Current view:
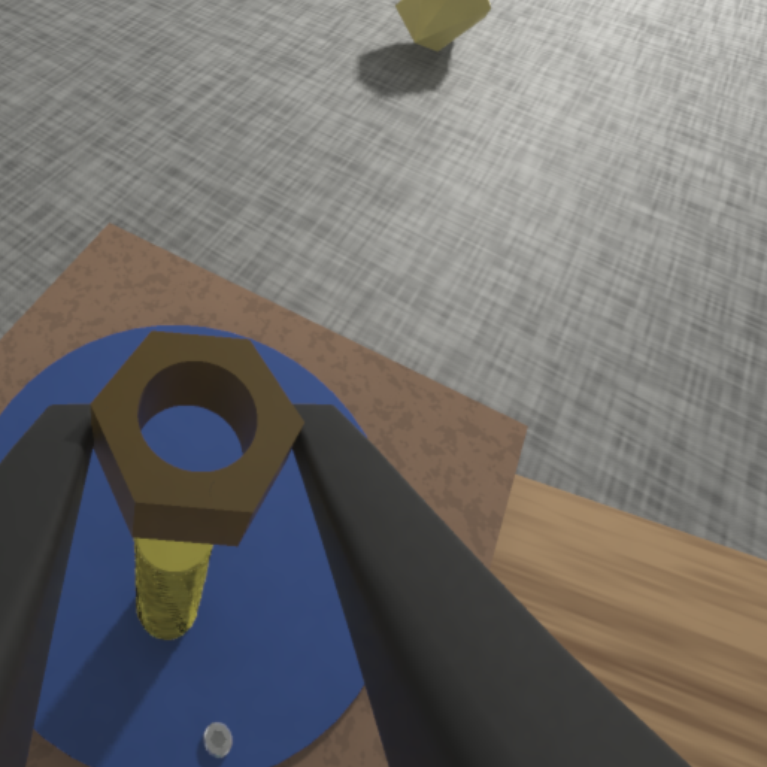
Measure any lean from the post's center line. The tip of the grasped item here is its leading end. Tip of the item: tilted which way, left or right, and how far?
2° to the left
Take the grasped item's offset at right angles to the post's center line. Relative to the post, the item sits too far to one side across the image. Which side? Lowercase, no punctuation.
right
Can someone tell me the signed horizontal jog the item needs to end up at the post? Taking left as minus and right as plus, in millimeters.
-1 mm
